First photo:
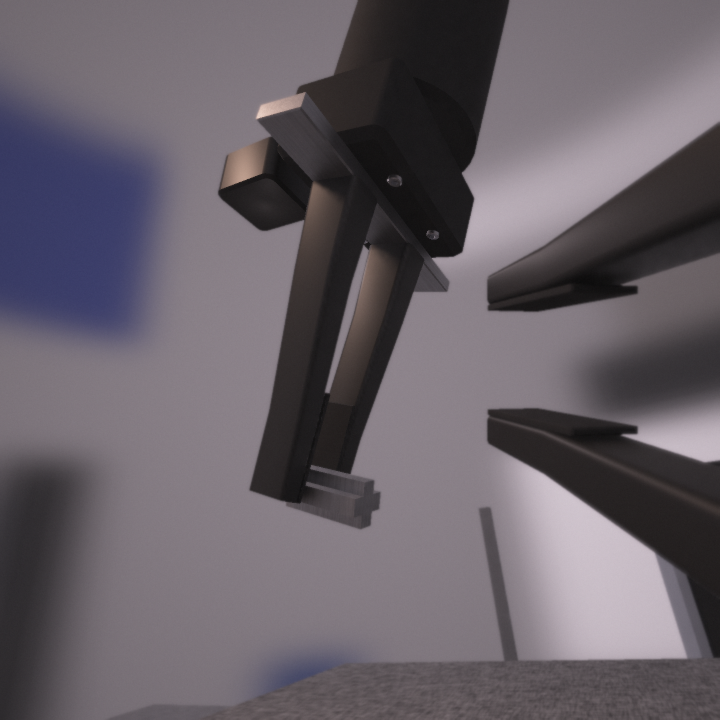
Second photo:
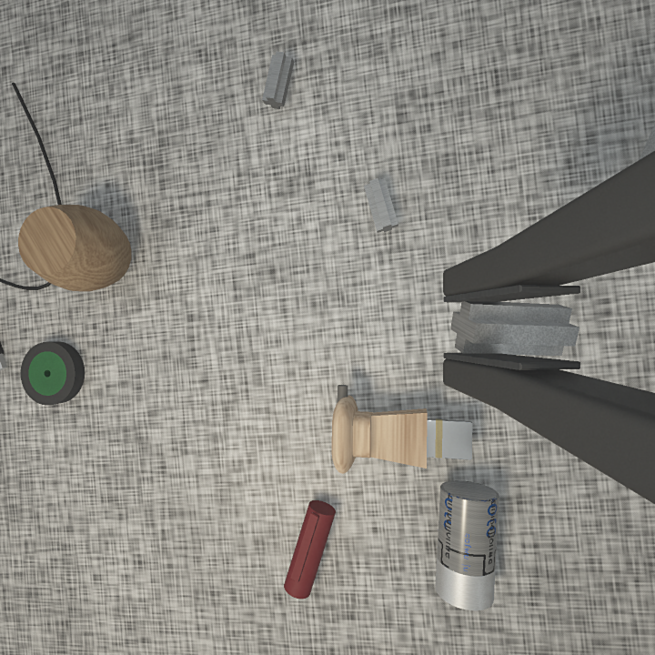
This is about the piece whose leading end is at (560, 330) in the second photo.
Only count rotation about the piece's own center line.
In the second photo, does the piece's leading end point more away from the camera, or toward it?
Away

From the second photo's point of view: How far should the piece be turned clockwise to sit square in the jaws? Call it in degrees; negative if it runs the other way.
-15

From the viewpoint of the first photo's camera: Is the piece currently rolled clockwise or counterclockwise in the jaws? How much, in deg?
Counterclockwise, 15°
